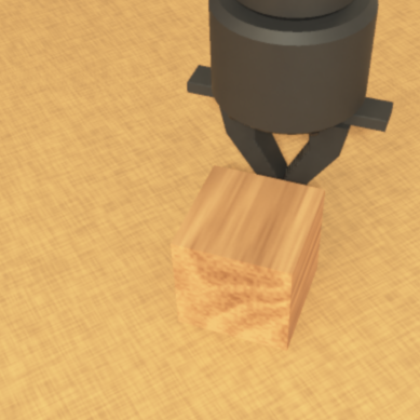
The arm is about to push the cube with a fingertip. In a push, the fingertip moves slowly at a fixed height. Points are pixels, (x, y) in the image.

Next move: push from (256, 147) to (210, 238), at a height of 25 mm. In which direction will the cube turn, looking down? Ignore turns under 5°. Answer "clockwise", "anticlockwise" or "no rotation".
anticlockwise
